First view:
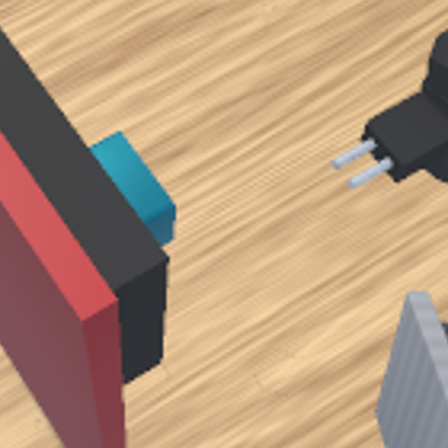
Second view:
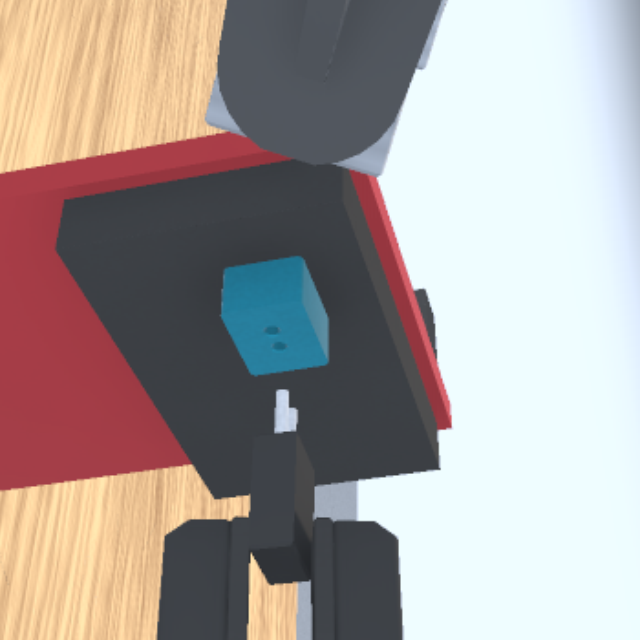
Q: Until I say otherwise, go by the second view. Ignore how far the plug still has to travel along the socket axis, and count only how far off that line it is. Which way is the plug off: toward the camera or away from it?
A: Toward the camera, 17 mm.
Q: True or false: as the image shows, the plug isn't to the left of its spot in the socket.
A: True
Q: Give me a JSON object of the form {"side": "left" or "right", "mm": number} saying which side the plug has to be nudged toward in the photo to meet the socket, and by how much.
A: {"side": "left", "mm": 1}
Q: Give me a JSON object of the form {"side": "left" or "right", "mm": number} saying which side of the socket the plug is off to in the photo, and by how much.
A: {"side": "right", "mm": 1}
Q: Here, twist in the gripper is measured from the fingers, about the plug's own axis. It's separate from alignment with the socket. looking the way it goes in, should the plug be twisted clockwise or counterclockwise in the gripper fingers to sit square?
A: clockwise
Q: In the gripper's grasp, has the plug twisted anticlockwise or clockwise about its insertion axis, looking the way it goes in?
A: Anticlockwise
